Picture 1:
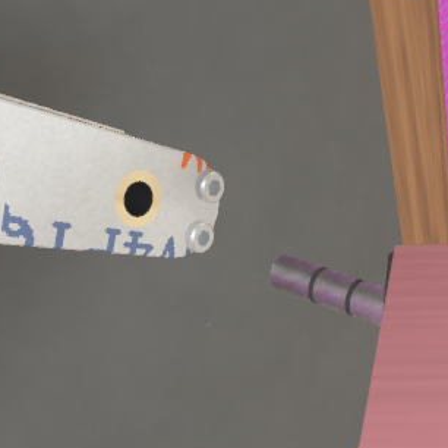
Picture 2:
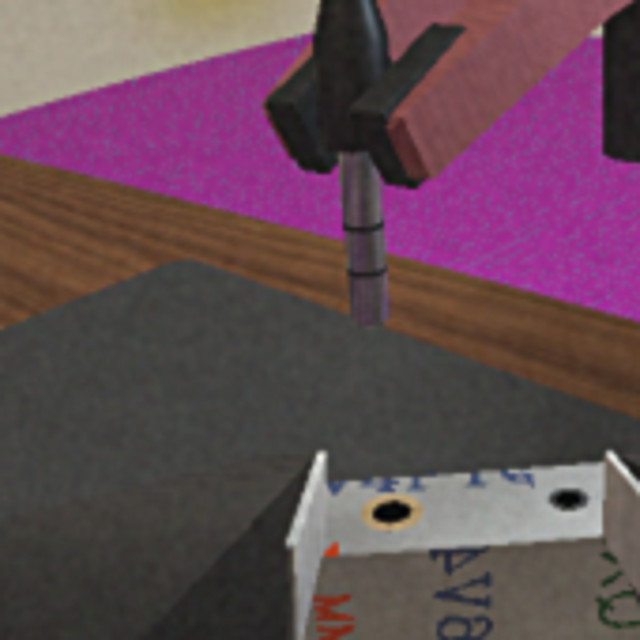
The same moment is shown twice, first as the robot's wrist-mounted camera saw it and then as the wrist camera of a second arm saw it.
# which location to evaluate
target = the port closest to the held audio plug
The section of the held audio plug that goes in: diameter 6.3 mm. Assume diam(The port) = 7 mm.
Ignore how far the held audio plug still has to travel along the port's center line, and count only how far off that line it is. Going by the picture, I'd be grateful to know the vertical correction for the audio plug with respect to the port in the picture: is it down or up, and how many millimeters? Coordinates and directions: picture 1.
Up, 3.8 mm
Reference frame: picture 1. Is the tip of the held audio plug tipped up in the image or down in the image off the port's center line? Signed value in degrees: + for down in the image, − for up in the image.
1
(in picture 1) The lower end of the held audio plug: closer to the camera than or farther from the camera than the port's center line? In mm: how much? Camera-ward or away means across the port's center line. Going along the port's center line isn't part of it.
1.2 mm farther
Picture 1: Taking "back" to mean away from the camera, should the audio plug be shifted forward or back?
forward
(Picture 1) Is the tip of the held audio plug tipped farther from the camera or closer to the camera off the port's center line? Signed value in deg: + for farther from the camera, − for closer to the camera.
1
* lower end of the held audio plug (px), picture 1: (278, 270)
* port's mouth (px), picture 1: (138, 199)
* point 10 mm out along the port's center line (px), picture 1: (176, 212)
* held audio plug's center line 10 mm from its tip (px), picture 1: (323, 286)
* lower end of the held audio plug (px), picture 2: (370, 322)
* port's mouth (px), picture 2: (391, 512)
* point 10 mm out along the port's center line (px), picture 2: (387, 463)
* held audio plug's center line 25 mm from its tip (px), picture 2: (359, 173)
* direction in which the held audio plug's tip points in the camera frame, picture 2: [0.05, 0.89, 0.45]
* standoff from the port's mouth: 34.6 mm
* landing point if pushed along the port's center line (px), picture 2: (388, 499)
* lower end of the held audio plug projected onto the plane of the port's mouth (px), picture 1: (137, 219)
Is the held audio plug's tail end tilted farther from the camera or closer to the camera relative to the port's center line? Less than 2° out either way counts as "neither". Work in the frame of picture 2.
neither
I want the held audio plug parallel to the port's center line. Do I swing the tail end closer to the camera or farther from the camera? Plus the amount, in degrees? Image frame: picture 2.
1° farther
